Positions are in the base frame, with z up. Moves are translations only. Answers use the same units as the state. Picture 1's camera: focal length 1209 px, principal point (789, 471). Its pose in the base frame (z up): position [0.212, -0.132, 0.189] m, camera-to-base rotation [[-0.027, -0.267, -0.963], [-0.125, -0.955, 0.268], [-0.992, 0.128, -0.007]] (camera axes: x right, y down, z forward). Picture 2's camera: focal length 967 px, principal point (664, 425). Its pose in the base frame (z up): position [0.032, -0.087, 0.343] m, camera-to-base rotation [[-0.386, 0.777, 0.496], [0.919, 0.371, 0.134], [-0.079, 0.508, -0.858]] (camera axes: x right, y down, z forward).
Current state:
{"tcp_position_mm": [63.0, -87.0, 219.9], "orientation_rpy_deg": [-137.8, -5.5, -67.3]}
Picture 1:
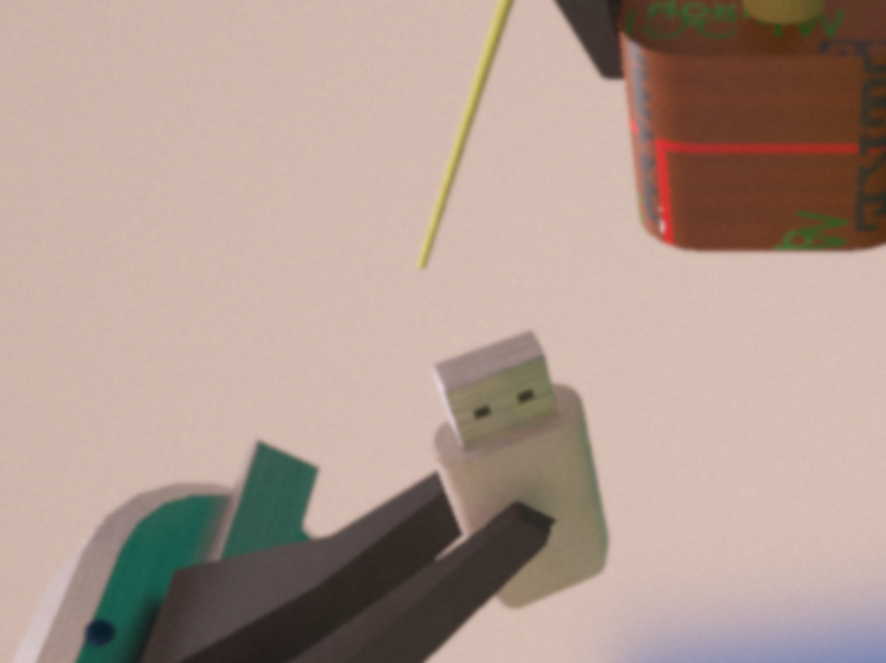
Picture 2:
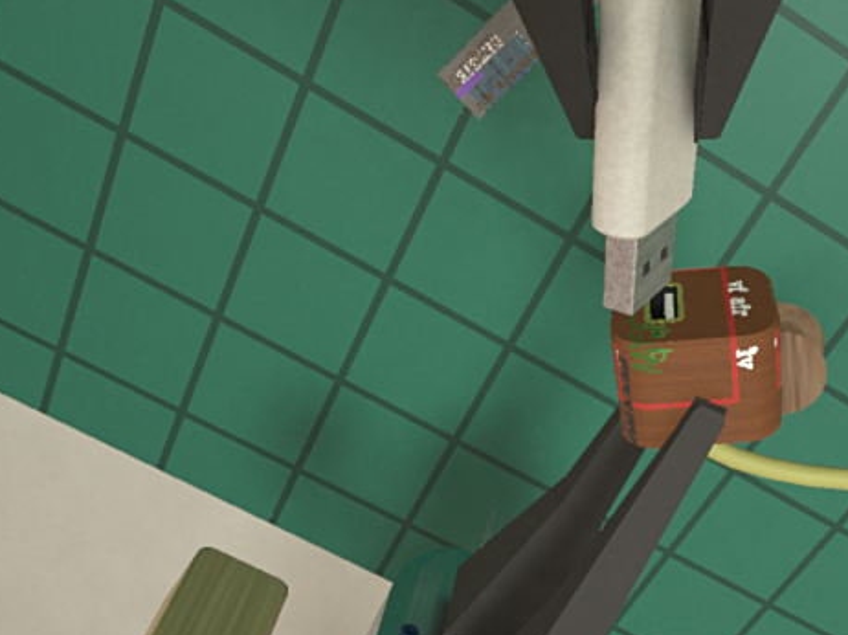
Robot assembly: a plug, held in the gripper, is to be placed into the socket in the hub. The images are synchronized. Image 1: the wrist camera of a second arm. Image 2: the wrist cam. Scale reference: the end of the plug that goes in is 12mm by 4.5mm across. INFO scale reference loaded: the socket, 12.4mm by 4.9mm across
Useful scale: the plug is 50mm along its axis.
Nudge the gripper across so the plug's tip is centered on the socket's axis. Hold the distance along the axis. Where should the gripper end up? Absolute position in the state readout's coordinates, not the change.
[60.6, -88.7, 186.6]
